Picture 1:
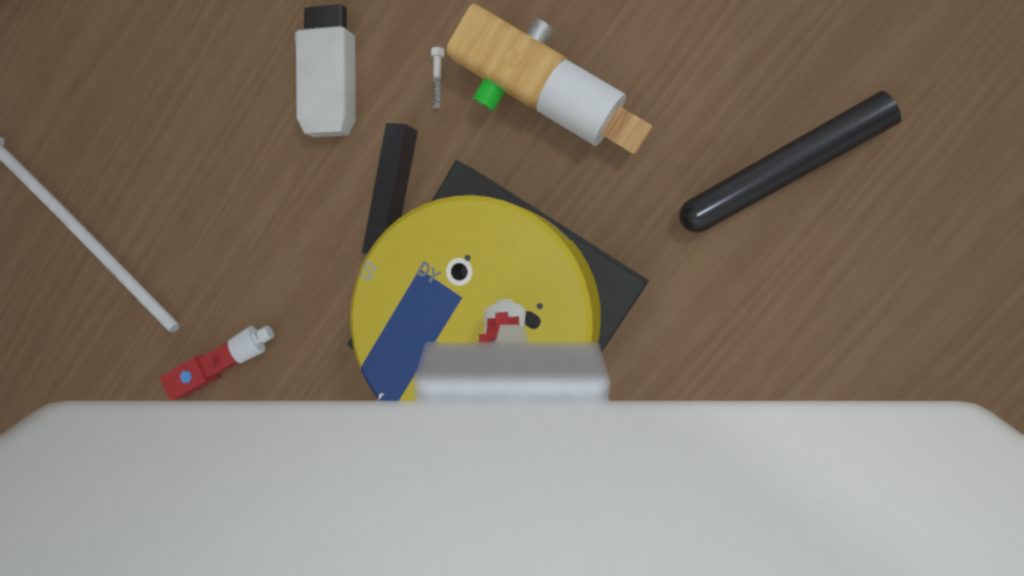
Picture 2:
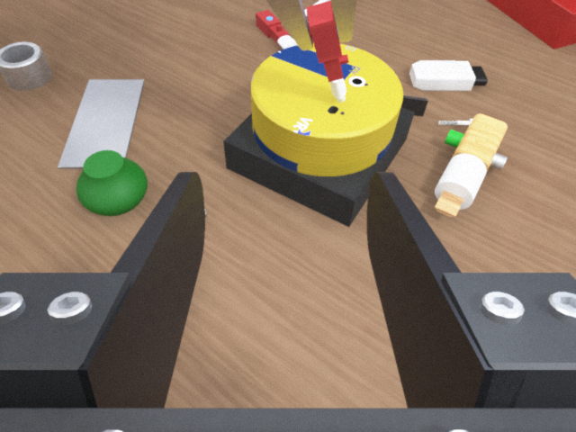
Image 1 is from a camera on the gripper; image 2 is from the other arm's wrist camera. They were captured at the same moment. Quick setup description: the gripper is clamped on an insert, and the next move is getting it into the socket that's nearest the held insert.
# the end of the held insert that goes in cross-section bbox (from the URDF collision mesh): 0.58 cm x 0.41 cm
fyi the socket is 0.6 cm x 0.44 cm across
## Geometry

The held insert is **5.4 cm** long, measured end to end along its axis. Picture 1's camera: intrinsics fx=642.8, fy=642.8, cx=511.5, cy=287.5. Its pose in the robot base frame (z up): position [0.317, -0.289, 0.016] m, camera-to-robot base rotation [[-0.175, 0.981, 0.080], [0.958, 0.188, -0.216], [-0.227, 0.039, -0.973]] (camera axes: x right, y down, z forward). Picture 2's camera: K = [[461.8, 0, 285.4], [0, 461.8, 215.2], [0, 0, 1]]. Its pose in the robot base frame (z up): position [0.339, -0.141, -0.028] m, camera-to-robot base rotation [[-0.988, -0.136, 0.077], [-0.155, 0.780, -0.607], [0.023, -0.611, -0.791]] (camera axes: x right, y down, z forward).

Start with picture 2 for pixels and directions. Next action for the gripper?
Swing the insert's back end 14 deg to the right and 16 deg away from the viewer, pivoting on its tip. Twist it 35 deg clockwise, as seen from its back end. Move the insert 3 mm to the left and 9 mm toward the viewer. Then push it straight in.
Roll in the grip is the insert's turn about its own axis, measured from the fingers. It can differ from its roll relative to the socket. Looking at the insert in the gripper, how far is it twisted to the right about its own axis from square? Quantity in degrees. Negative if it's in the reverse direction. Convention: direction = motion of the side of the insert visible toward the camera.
4
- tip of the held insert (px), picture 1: (504, 305)
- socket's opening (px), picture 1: (530, 320)
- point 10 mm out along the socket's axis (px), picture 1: (524, 323)
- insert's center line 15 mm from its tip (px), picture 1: (504, 323)
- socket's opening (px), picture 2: (333, 109)
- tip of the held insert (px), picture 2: (340, 98)
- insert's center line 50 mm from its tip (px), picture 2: (321, 21)
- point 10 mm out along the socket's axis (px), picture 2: (335, 93)
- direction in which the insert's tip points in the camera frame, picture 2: [0.26, 0.40, 0.88]
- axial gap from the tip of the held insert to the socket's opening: 1 mm
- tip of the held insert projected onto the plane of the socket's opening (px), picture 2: (340, 99)
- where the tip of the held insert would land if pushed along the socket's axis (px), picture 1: (505, 304)
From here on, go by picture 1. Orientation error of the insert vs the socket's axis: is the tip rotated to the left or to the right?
left
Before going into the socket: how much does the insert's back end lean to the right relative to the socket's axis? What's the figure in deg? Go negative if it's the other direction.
13
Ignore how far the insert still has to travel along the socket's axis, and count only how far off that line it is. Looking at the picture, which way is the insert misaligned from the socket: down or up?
Up
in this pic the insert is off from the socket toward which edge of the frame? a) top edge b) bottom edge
a
